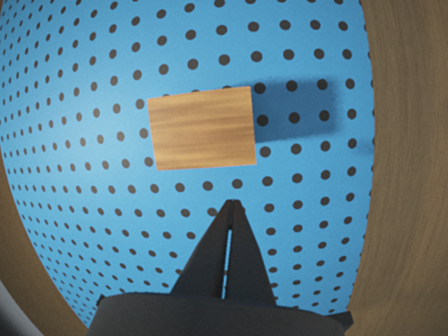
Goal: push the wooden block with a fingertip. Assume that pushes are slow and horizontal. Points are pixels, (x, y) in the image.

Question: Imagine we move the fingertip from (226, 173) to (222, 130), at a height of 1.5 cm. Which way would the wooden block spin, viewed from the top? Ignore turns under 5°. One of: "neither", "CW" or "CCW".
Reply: CCW
